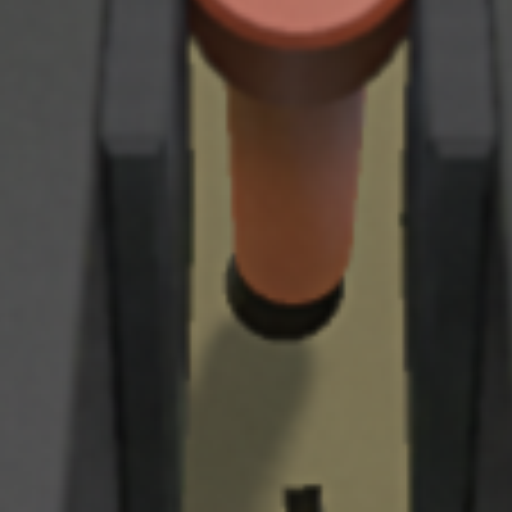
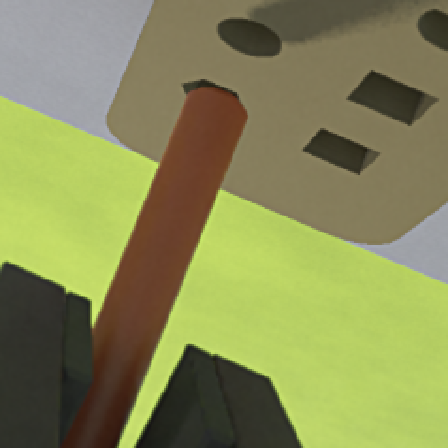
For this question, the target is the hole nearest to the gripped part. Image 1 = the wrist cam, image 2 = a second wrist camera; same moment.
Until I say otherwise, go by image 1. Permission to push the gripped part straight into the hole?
Yes. It's lined up and straight, so guide it straight in.
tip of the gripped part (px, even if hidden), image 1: (292, 248)
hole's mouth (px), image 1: (284, 283)
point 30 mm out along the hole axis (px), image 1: (282, 145)
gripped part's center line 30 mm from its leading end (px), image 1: (296, 78)
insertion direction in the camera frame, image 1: [-0.01, 0.30, 0.95]
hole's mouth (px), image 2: (249, 38)
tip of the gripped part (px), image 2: (219, 100)
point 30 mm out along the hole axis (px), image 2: (142, 314)
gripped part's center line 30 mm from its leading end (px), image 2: (105, 385)
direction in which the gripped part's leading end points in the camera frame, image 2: [0.37, -0.90, 0.23]
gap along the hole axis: 7.2 mm
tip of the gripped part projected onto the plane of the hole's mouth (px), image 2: (244, 37)
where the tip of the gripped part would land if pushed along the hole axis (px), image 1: (292, 277)
